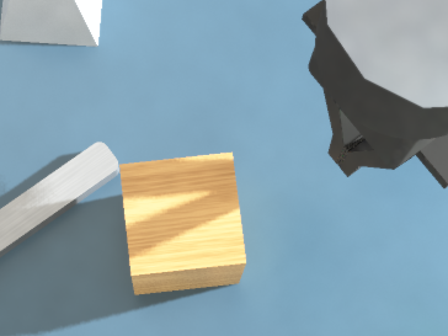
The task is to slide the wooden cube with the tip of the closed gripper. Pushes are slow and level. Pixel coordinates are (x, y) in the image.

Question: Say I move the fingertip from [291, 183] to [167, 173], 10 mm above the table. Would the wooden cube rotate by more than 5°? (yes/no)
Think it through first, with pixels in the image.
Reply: In the image, it goes mostly left.
The center of mass is at [181, 226]. Projected to the push's height, it's at [181, 233].
The push's line passes above the center of mass.
Pushing left, above the center of mass, turns it counterclockwise.
Answer: yes
